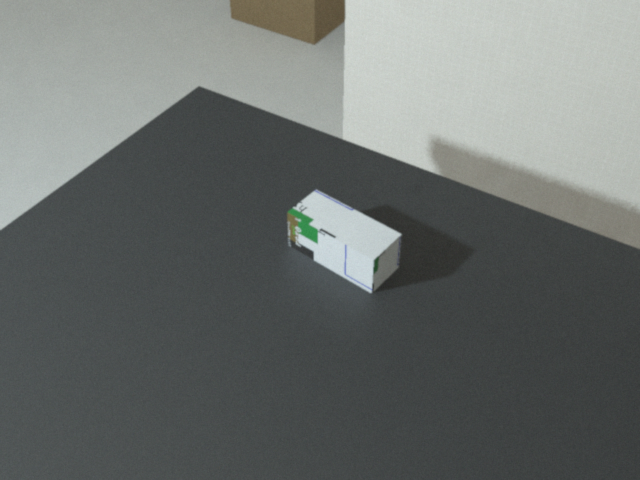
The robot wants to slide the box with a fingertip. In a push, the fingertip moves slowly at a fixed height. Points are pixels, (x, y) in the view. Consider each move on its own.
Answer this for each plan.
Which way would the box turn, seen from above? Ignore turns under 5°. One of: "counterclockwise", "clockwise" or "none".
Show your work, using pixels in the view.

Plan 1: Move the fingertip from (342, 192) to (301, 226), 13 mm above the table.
Center of mass: (343, 240)
Looking along the push, its line passes 46 mm right of the center of mass.
Pushing on the right turns it counterclockwise.
Answer: counterclockwise

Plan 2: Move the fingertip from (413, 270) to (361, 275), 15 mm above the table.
Center of mass: (343, 240)
Looking along the push, its line passes 41 mm left of the center of mass.
Pushing on the left turns it clockwise.
Answer: clockwise

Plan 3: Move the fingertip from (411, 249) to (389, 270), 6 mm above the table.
Center of mass: (343, 240)
Looking along the push, its line passes 46 mm left of the center of mass.
Pushing on the left turns it clockwise.
Answer: clockwise

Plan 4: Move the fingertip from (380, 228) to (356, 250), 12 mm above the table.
Center of mass: (343, 240)
Looking along the push, its line passes 12 mm left of the center of mass.
Pushing on the left turns it clockwise.
Answer: clockwise

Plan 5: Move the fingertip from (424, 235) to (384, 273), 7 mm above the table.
Center of mass: (343, 240)
Looking along the push, its line passes 46 mm left of the center of mass.
Pushing on the left turns it clockwise.
Answer: clockwise

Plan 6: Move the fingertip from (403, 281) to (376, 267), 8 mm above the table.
Center of mass: (343, 240)
The line of the push goes through the center of mass.
That leaves almost no lever to turn it.
Answer: none

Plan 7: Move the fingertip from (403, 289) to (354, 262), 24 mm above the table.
Center of mass: (343, 240)
Looking along the push, its line passes 18 mm left of the center of mass.
Pushing on the left turns it clockwise.
Answer: clockwise
